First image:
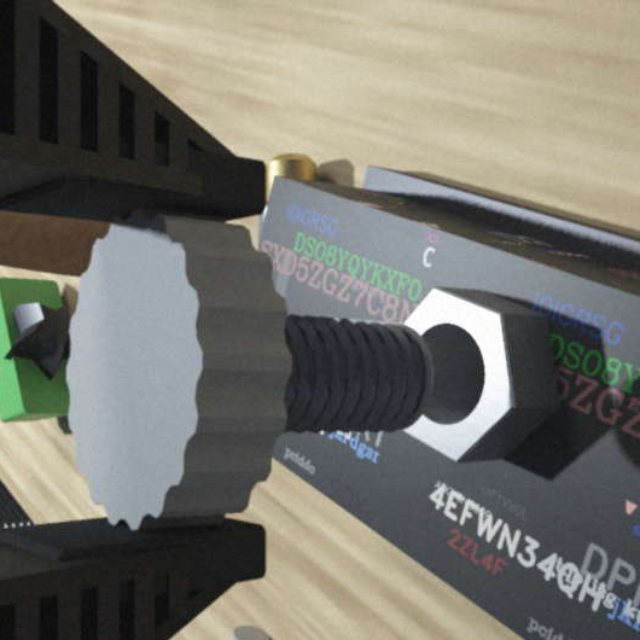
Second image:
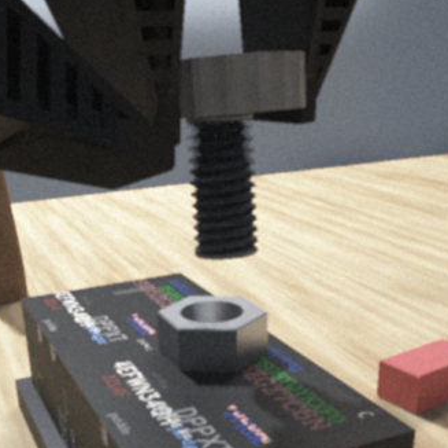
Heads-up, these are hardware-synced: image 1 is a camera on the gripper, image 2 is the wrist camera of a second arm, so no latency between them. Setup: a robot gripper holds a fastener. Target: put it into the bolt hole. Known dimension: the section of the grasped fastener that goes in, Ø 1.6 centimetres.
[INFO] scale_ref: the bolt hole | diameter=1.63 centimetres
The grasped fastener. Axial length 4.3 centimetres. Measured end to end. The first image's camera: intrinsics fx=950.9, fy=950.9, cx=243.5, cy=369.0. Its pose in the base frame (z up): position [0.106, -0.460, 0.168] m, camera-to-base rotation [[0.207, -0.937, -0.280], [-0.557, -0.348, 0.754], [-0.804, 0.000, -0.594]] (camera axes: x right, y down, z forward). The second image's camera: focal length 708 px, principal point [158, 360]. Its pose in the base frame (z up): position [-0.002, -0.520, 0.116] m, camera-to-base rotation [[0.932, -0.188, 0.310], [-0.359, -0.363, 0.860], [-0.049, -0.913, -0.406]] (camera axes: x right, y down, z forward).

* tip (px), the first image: [398, 377]
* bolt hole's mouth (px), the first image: [444, 373]
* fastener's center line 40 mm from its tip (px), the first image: [146, 368]
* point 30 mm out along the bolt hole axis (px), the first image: [299, 374]
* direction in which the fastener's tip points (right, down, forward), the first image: [0.85, 0.03, 0.52]
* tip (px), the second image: [226, 253]
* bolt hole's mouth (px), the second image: [211, 311]
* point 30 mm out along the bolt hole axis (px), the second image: [209, 193]
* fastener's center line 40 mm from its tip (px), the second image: [216, 75]
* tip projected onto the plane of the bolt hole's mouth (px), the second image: [227, 317]
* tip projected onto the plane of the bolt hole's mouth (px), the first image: [473, 376]
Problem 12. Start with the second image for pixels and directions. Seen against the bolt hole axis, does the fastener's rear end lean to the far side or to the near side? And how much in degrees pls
far side, 5°
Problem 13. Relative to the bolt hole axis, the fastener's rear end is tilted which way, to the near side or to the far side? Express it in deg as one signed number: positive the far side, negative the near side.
5
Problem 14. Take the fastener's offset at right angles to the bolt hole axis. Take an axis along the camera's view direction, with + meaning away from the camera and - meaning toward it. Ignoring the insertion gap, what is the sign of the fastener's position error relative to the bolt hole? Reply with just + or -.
-
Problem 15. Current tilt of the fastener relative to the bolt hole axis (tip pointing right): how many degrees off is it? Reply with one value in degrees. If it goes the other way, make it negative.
2
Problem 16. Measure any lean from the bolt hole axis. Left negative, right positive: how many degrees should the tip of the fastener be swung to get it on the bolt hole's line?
-2°
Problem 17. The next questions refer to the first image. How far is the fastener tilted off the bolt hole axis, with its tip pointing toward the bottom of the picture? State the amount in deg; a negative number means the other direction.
2
